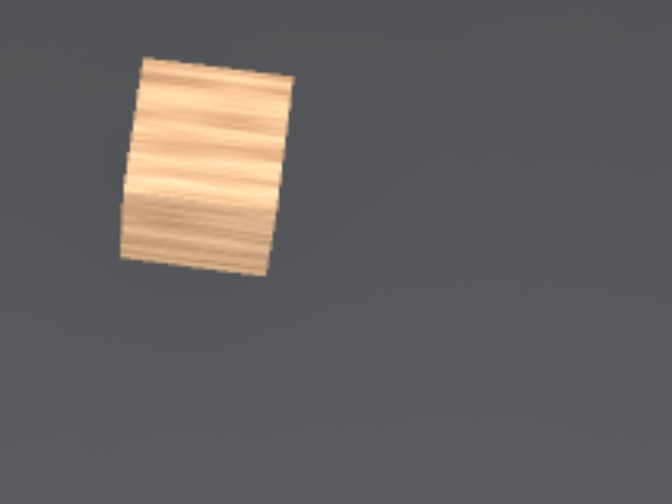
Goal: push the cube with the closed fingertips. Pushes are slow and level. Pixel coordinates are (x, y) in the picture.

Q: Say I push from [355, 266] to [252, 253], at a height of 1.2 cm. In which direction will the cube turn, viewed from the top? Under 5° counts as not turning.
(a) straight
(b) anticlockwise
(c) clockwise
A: c
